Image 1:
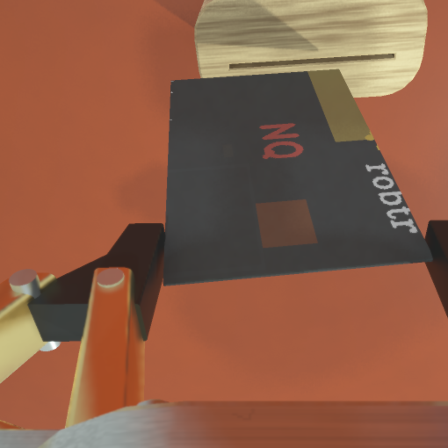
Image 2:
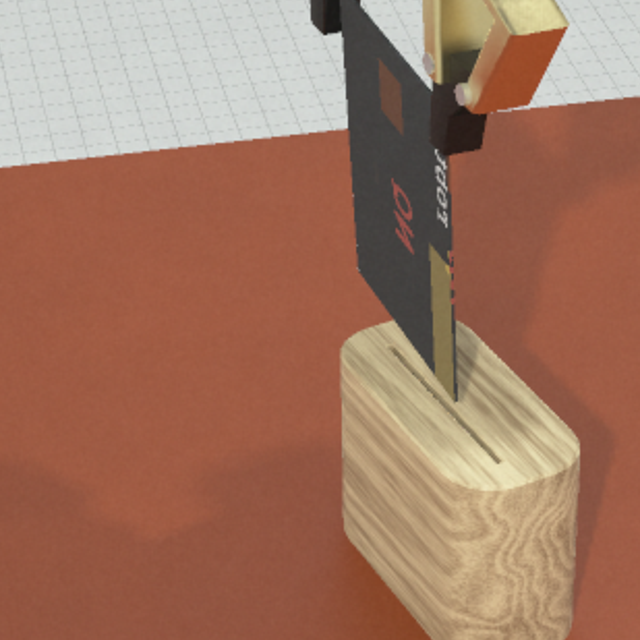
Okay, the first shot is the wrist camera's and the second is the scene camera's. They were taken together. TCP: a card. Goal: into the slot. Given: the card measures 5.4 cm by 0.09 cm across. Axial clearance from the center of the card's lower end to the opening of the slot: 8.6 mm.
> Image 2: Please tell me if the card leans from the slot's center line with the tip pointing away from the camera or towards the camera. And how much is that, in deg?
away, 8 deg
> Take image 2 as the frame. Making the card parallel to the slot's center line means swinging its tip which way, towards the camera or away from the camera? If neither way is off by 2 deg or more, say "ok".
towards
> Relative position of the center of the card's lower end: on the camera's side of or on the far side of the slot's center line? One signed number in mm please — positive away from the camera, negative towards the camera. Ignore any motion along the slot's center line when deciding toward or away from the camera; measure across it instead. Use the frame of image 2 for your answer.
15.9
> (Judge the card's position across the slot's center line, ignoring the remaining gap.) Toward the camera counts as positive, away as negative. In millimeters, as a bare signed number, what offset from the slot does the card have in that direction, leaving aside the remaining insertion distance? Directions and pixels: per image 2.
-15.9
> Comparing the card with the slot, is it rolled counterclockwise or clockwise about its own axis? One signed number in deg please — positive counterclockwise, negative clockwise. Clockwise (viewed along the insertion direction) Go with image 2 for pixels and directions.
-2
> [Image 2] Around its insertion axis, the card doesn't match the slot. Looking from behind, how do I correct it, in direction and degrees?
Counter-clockwise by 2°
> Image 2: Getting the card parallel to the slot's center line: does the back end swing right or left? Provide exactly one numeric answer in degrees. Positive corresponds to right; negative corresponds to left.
2
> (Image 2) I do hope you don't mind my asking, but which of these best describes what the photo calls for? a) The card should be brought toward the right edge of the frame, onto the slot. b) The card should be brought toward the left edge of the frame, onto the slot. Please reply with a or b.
a
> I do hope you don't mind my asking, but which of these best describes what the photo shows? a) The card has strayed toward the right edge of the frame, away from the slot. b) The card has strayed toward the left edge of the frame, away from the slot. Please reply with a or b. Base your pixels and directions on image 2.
b
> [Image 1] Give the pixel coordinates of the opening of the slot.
(311, 61)
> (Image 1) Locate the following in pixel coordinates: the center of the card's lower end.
(255, 75)
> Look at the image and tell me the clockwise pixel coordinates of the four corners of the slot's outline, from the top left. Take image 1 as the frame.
(231, 64), (392, 54), (391, 58), (231, 68)
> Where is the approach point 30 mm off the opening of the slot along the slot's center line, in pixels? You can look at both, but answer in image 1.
(318, 97)
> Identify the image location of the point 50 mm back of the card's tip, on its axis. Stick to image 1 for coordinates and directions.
(276, 166)
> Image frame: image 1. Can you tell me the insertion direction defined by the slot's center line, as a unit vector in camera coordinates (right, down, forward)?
[0.01, -0.64, 0.77]
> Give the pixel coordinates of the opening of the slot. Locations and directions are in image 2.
(443, 401)
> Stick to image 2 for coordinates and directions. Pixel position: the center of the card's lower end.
(406, 334)
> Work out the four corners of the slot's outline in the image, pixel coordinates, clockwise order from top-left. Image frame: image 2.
(389, 347), (395, 346), (501, 458), (495, 460)
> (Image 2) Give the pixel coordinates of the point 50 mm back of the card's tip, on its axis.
(398, 173)
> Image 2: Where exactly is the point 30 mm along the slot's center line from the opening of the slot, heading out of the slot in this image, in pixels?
(444, 296)
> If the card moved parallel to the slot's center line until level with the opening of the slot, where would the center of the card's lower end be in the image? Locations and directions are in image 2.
(406, 363)
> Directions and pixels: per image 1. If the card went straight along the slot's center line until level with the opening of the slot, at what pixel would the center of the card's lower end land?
(256, 66)
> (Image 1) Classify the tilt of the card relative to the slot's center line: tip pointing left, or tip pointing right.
left
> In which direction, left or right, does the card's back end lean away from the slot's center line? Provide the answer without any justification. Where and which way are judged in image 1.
right
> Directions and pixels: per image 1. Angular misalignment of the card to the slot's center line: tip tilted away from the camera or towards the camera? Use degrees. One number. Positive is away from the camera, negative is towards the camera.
-6
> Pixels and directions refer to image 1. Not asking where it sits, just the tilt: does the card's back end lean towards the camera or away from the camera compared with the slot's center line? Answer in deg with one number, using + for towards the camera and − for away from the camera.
-6
